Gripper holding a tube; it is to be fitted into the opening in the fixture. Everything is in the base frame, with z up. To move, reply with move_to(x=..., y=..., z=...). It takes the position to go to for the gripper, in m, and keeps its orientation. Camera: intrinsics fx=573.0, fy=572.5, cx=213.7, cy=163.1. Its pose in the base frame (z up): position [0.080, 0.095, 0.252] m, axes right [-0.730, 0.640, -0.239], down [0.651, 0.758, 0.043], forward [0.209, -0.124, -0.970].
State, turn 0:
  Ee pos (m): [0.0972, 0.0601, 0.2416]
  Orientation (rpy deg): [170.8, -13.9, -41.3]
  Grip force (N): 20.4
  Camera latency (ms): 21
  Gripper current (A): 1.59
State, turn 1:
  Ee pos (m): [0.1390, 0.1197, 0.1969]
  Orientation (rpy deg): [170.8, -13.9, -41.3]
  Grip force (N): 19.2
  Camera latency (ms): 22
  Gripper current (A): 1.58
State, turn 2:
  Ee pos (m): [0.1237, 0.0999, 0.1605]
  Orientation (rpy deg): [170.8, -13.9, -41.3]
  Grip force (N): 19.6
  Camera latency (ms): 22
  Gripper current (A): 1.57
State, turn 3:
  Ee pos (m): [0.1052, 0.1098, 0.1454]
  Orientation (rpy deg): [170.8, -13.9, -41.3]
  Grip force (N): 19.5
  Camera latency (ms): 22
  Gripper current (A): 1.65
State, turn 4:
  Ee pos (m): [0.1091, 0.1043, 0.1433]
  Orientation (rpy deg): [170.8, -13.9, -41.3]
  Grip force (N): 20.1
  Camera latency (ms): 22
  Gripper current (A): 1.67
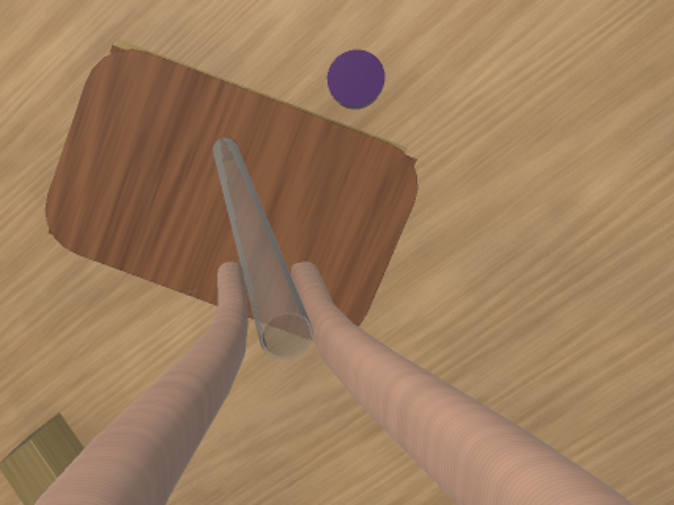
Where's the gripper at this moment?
[0.1091, 0.1043, 0.1433]

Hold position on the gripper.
move_to(x=0.1091, y=0.1043, z=0.1433)
